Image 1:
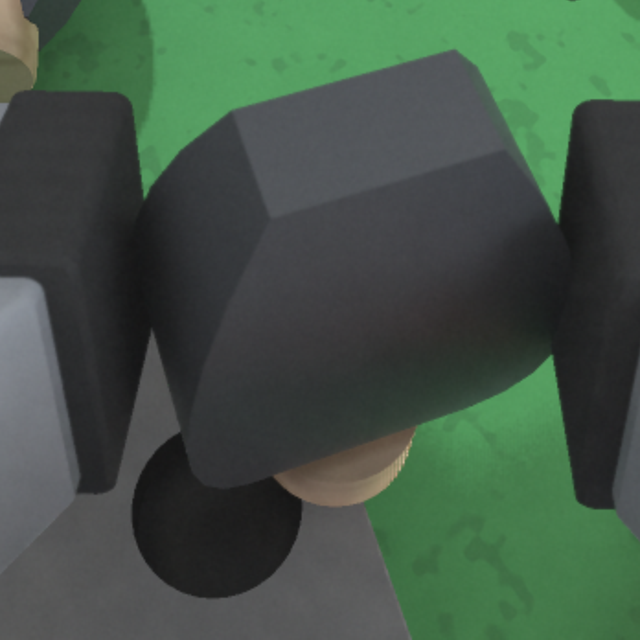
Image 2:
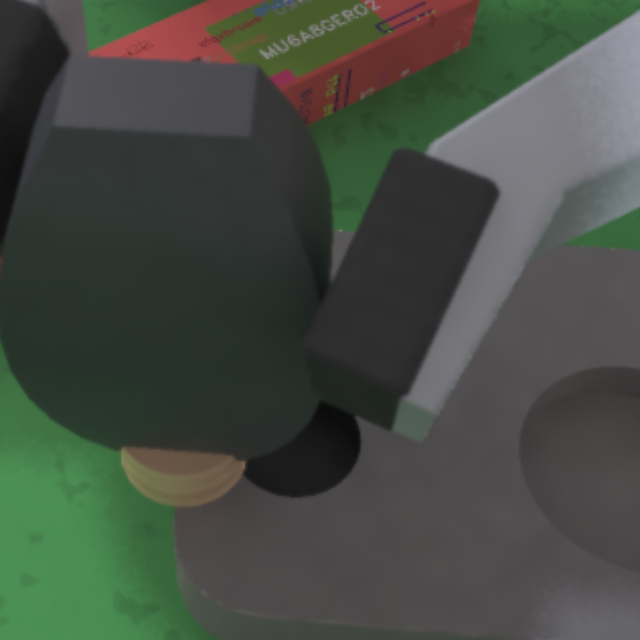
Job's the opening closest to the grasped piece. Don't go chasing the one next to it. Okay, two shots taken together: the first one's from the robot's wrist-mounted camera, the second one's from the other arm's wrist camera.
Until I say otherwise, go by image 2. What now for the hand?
Move the grasped piece 13.6 mm right and 2.6 mm away from the camera. Then push it straight in.
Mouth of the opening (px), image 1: (217, 506)
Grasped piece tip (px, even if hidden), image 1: (334, 428)
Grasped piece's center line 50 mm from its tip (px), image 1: (360, 194)
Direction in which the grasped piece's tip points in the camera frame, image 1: [-0.03, 0.56, 0.83]
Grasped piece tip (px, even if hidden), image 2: (184, 451)
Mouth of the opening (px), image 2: (293, 436)
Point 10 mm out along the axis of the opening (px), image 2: (298, 395)
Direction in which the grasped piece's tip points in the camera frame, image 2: [0.03, 0.52, 0.85]
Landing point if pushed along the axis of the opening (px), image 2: (184, 452)
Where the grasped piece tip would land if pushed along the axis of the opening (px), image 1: (334, 429)
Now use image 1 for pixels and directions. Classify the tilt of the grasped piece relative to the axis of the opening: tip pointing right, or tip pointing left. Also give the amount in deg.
Right, 0.2°
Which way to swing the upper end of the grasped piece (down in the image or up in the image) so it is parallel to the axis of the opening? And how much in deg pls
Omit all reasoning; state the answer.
Down, 0.8°
